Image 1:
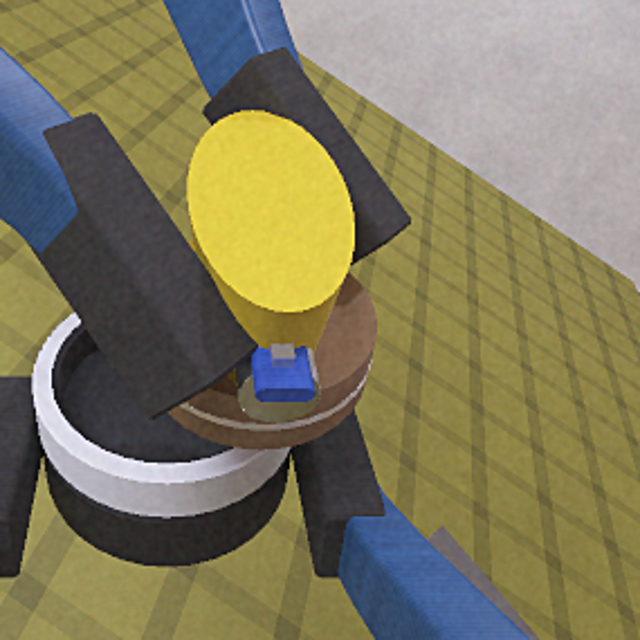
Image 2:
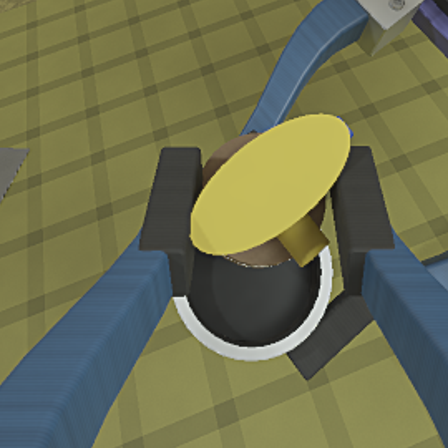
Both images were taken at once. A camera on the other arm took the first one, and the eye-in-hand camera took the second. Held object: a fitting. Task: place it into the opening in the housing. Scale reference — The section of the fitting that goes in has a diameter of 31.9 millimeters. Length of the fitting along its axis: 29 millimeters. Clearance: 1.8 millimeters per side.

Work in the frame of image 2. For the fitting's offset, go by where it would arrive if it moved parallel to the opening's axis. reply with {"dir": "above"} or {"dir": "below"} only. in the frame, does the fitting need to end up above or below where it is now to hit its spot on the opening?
{"dir": "below"}
